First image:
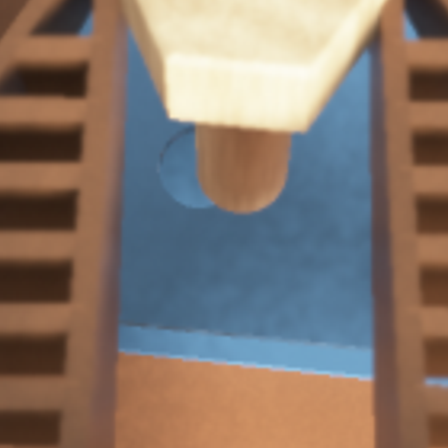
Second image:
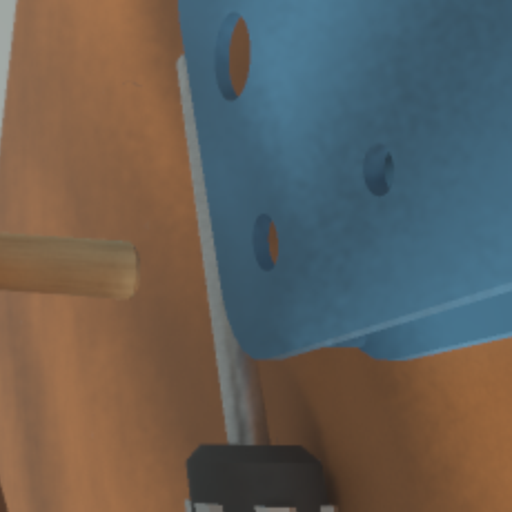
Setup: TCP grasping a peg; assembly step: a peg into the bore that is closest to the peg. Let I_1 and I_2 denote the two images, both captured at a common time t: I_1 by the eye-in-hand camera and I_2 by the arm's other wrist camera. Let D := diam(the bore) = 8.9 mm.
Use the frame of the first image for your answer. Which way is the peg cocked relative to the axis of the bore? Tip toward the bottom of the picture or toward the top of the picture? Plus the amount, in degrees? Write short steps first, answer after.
Tip at (241, 170)
30 mm back along its center line: (247, 47)
If it were straight, that would be at (241, 72)
The difference has a component of 25.4 px toward the top of the picture
At about 12.41 px/mm, that's 25.4 / 12.41 = 2.0 mm
Its rear end leans asin(2.0 / 30) = 4° that way, so its tip points toward the bottom of the picture
Answer: 4° down
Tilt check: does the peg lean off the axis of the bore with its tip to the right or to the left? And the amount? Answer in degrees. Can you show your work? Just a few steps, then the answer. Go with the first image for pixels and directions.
Tip at (241, 170)
30 mm back along its center line: (247, 47)
If it were straight, that would be at (241, 72)
The difference has a component of 6.2 px to the right
At about 12.85 px/mm, that's 6.2 / 12.85 = 0.5 mm
Its rear end leans asin(0.5 / 30) = 1° that way, so its tip points to the left
Answer: 1° left
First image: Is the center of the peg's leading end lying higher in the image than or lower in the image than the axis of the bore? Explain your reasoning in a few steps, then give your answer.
Tip at (241, 170), bore at (200, 166)
Gap along the axis ≈ 22.2 mm
Pushed straight in, it lands at (241, 224)
Its miss has a component of 57.9 px toward the bottom of the picture
Scale that way ≈ 9.4 px/mm
Offset = 57.9 / 9.4 = 6.2 mm
Answer: Lower
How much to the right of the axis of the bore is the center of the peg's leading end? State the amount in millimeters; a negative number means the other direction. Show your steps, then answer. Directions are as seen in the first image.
Tip at (241, 170), bore at (200, 166)
Gap along the axis ≈ 22.2 mm
Pushed straight in, it lands at (241, 224)
Its miss has a component of 42.3 px to the right
Scale that way ≈ 9.35 px/mm
Offset = 42.3 / 9.35 = 4.5 mm
Answer: 4.5
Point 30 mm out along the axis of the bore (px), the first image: (192, 81)
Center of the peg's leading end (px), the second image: (134, 270)
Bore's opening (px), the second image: (265, 242)
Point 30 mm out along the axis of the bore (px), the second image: (71, 242)
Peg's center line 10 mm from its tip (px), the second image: (65, 265)
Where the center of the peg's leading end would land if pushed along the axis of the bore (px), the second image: (286, 270)
